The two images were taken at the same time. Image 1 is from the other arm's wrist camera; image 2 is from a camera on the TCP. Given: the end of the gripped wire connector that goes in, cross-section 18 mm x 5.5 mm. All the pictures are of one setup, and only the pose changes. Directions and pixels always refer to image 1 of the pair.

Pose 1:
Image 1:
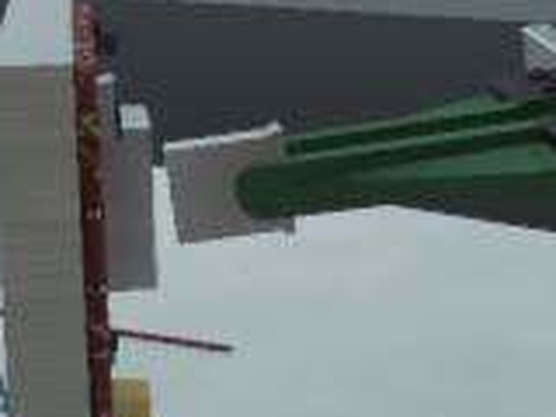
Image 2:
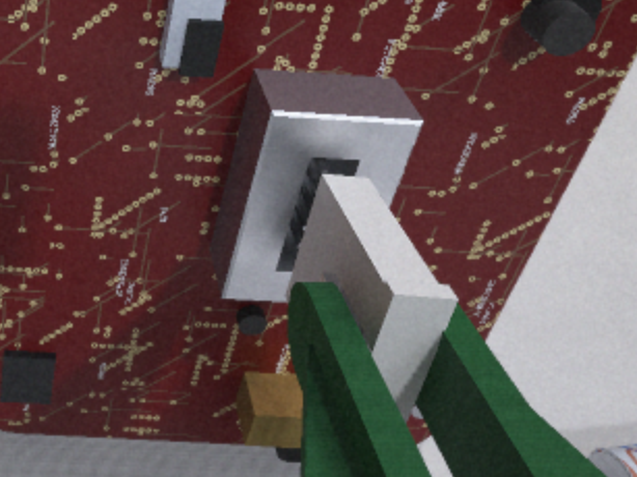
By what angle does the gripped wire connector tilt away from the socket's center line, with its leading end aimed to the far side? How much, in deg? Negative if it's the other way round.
2

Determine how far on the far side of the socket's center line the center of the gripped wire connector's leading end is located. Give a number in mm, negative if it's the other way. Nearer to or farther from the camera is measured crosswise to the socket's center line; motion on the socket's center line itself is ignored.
0

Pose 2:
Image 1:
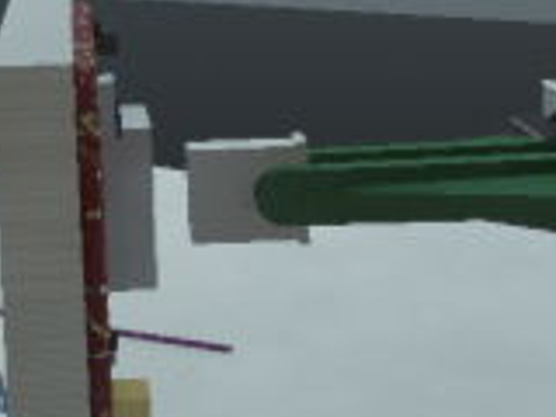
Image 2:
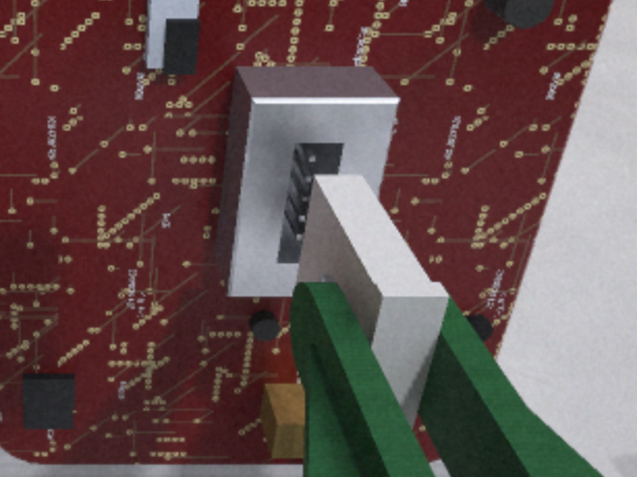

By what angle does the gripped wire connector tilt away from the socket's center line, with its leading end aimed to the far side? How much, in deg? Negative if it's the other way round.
0

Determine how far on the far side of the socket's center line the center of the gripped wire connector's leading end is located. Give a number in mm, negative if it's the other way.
0

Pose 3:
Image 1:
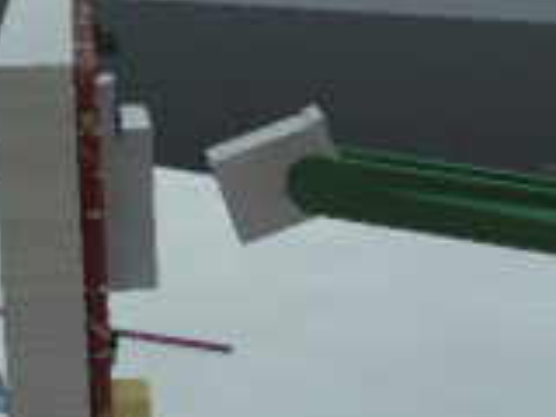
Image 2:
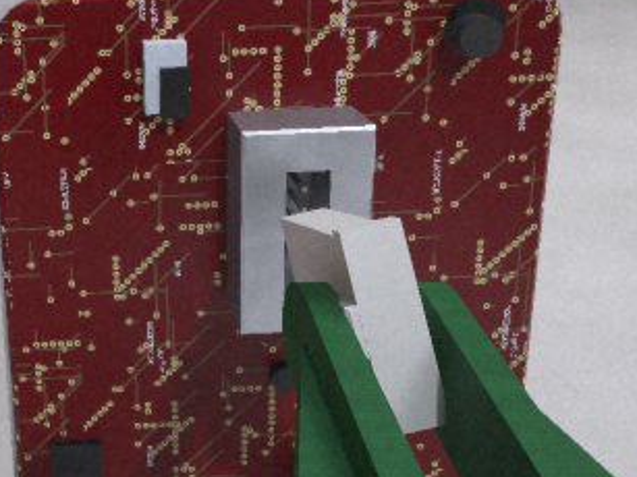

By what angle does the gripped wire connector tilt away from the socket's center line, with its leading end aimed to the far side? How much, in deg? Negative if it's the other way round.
4

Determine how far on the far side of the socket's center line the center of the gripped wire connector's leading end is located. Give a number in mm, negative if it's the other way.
-2
